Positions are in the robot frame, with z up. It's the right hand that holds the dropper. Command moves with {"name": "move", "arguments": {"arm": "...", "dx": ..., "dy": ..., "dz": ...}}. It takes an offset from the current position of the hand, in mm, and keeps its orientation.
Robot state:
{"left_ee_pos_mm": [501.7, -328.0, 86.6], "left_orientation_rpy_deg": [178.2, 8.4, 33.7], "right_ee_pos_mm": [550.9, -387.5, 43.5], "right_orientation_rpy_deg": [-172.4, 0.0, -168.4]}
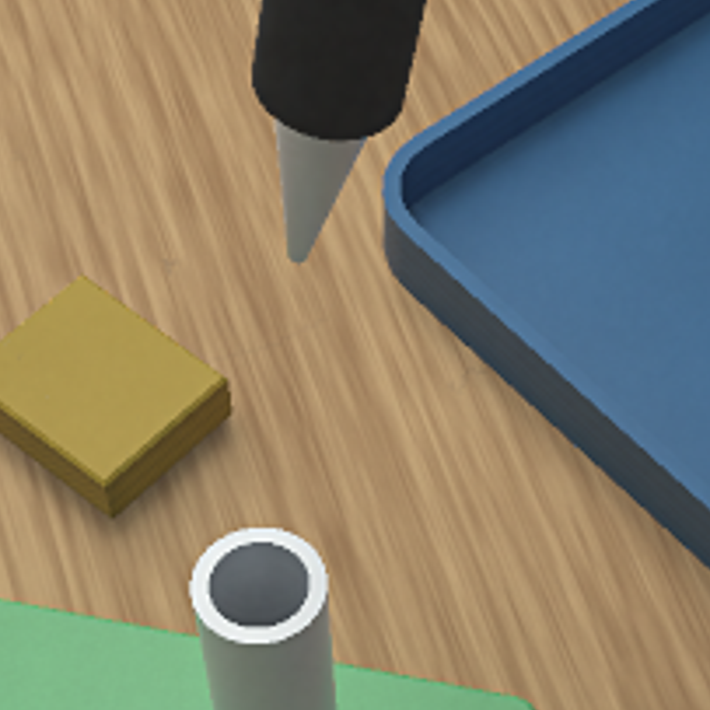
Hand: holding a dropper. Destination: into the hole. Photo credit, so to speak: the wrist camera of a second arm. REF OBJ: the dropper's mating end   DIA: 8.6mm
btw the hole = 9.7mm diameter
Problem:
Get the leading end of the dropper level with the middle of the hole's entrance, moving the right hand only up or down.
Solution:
{"name": "move", "arguments": {"arm": "right", "dx": 0.0, "dy": 0.0, "dz": -33.5}}
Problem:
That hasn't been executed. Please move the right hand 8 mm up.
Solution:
{"name": "move", "arguments": {"arm": "right", "dx": 0.0, "dy": 0.0, "dz": 8.0}}
